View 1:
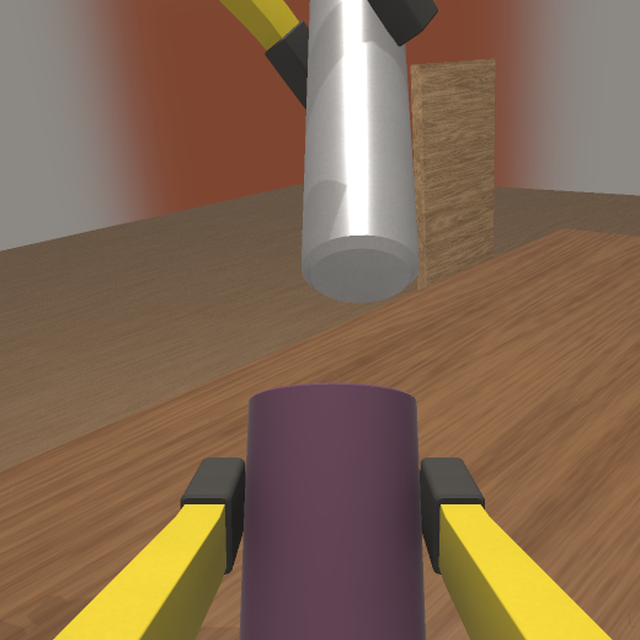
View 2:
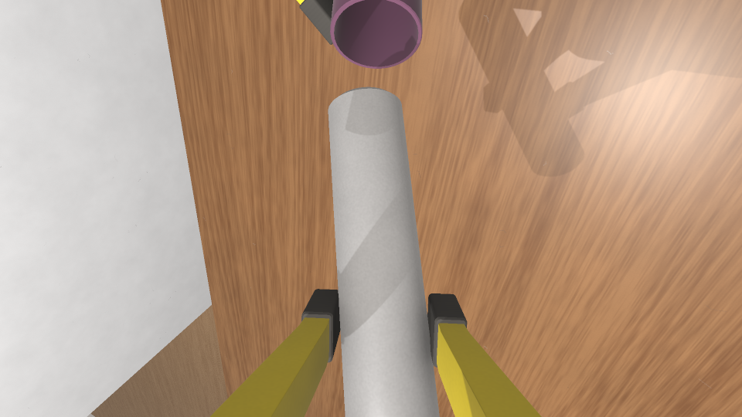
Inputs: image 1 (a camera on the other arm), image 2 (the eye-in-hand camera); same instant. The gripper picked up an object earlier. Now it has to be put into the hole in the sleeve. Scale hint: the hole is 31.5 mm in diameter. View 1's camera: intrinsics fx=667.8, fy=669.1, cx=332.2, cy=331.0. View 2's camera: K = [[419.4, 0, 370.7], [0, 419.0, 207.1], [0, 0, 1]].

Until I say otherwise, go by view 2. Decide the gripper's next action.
Tilt the object's back end 7° left and 6° toward the camera, pivoting on its tip. Shift the object 2.8 mm right and 5.6 mm toward the camera. Then slide it straight in.
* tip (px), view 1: [360, 277]
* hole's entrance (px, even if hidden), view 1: [332, 402]
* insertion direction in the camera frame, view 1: [0.00, 0.95, -0.31]
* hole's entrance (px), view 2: [376, 36]
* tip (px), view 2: [364, 105]
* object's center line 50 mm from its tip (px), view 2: [376, 241]
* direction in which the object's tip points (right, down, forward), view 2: [-0.08, -0.94, 0.32]
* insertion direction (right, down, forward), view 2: [0.04, -0.90, 0.43]
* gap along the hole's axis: 28.3 mm
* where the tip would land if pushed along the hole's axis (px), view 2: [368, 47]
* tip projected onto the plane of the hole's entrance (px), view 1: [362, 403]
